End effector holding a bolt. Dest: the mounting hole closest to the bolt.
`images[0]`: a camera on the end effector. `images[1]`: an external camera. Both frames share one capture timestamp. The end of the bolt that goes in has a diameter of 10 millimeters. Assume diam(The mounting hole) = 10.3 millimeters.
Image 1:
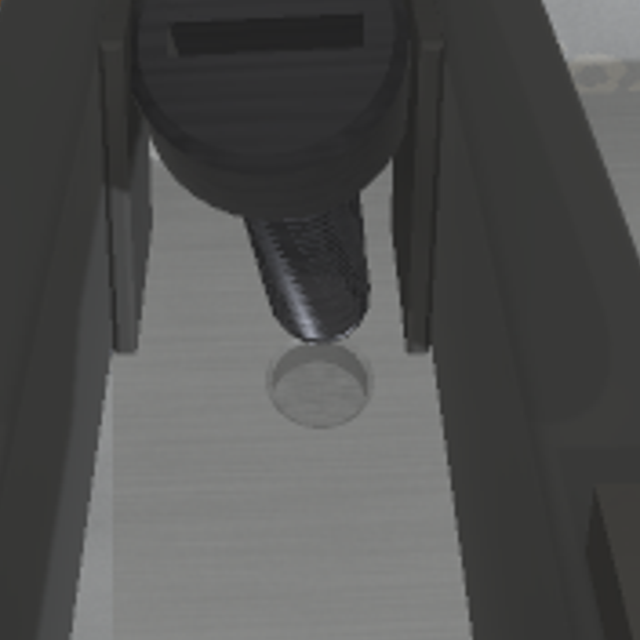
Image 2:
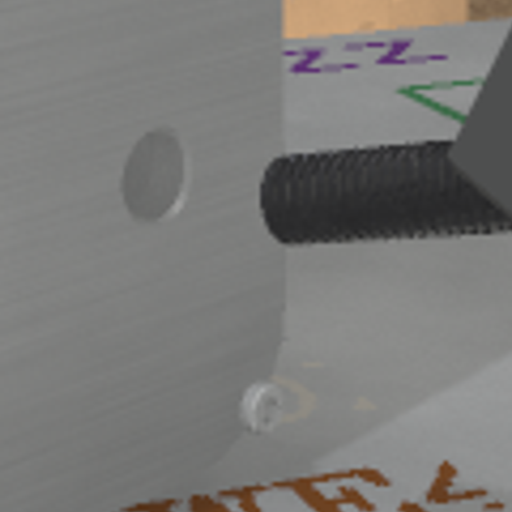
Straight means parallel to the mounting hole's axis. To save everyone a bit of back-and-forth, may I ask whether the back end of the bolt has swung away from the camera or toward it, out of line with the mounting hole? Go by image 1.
Toward
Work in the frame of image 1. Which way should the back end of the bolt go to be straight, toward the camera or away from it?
Away from the camera, by 13°.
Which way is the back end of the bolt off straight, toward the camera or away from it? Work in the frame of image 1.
Toward the camera, by 13°.
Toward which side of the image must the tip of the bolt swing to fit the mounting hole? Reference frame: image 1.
Left
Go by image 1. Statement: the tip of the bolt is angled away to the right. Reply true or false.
true
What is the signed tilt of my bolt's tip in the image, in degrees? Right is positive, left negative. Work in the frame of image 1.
4°
